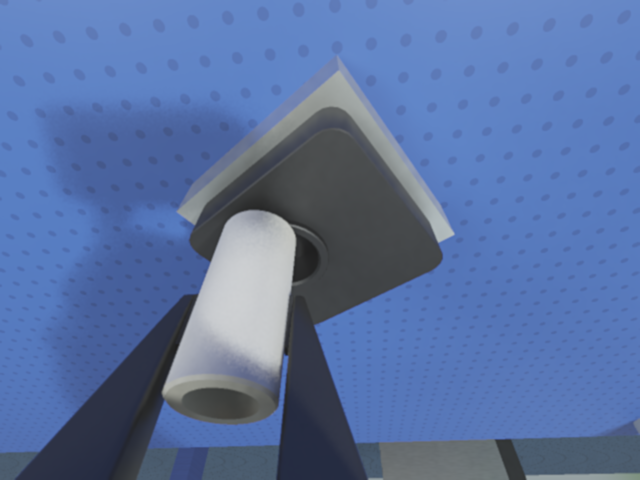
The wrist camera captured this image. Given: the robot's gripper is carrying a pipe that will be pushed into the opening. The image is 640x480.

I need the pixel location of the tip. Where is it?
[259, 239]
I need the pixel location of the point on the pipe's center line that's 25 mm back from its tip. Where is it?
[246, 294]
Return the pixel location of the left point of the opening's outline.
[245, 254]
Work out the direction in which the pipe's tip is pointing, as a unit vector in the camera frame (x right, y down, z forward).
[0.01, -0.66, 0.75]
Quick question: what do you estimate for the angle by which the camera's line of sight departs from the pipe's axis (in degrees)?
42
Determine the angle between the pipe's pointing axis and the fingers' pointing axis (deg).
2
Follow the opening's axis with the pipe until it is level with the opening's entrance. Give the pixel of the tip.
[260, 236]
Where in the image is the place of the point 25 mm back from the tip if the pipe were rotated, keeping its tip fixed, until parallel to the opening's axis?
[247, 294]
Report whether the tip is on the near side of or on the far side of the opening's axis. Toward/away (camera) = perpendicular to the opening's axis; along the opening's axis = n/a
Near side
